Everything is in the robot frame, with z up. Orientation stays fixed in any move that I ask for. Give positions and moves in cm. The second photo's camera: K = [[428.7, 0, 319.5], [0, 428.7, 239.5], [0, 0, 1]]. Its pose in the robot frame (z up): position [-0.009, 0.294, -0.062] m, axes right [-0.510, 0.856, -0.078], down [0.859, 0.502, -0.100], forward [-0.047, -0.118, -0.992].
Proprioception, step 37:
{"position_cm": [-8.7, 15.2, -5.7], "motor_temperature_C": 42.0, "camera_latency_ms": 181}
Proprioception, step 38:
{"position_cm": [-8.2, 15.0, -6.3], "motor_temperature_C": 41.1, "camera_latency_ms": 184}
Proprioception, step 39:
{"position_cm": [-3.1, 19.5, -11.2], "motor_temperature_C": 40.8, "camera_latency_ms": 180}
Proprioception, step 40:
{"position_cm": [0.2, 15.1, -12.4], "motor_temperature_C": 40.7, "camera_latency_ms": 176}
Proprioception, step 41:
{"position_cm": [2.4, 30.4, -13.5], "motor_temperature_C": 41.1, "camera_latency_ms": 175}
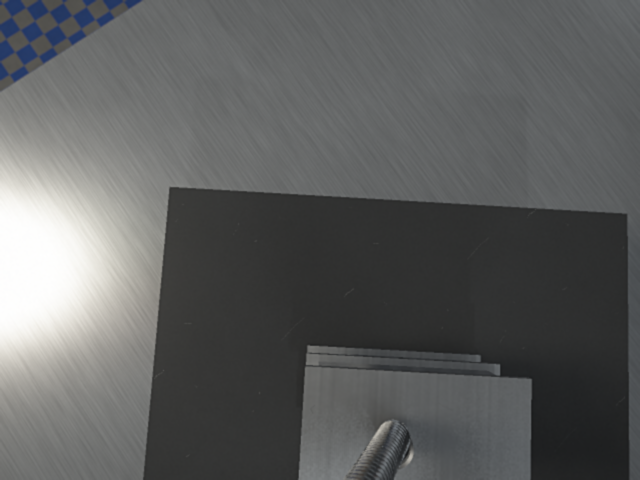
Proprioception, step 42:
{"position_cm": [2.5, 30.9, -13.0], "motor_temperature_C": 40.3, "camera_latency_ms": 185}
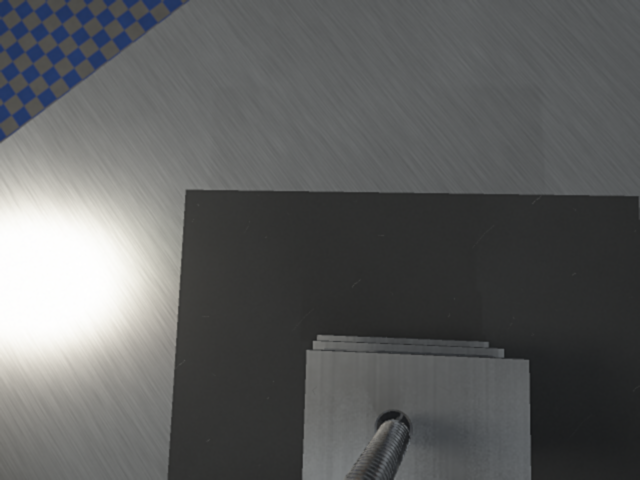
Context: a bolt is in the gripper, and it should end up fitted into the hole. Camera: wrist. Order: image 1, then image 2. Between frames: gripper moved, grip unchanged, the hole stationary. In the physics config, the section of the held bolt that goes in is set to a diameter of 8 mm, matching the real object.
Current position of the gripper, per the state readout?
[2.5, 30.9, -13.0]

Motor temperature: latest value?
40.3 C

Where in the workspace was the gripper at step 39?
[-3.1, 19.5, -11.2]
